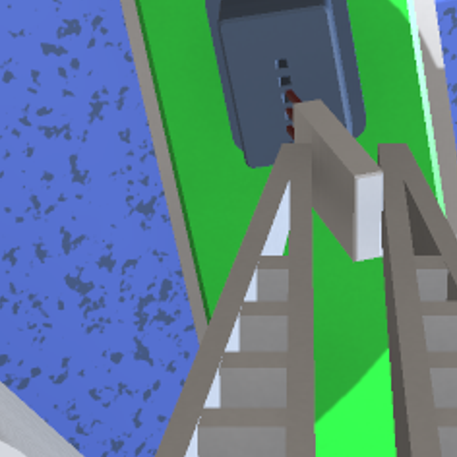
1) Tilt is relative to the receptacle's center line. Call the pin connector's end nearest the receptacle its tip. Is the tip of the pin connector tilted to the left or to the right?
The tip is tilted to the left.
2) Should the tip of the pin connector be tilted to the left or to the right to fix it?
The tip should be tilted to the right.
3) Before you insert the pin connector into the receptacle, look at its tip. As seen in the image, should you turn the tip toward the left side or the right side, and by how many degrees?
The right side, 20.1 degrees
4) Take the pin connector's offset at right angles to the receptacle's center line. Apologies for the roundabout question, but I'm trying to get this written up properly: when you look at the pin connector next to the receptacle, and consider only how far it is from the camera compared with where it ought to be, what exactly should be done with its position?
Move it closer to the camera
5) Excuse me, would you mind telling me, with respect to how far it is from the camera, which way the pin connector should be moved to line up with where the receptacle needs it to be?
Nearer the camera
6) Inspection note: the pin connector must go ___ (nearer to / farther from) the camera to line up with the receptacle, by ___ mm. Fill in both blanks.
Nearer to, 2.8 mm
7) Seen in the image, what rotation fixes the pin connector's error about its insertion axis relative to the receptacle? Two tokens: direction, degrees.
anticlockwise 9.4
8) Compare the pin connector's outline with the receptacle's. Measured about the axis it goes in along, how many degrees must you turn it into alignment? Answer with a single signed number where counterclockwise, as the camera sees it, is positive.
+9.4 degrees
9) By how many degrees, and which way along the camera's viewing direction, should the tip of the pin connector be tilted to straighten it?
3.2° toward the camera
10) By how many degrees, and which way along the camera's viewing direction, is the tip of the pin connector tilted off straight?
3.2° away from the camera
